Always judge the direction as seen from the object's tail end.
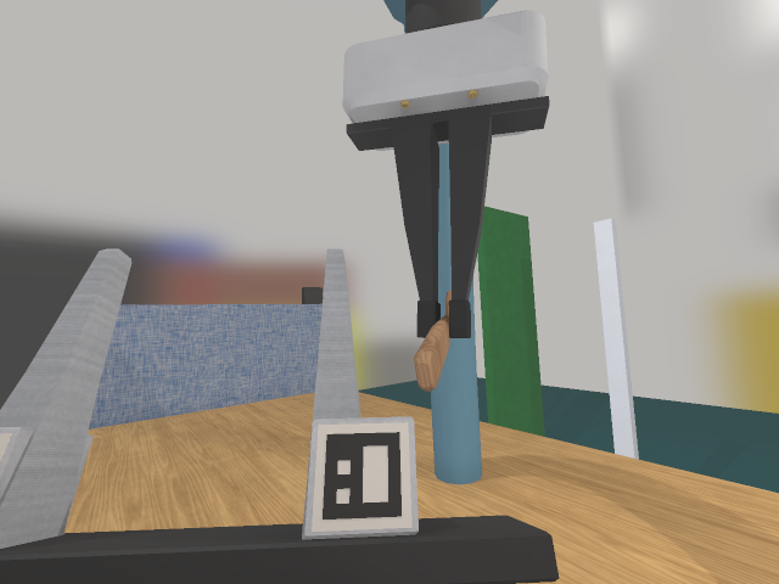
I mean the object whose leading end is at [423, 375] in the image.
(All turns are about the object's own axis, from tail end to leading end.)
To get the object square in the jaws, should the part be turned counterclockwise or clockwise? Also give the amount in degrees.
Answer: counterclockwise, 6.2°
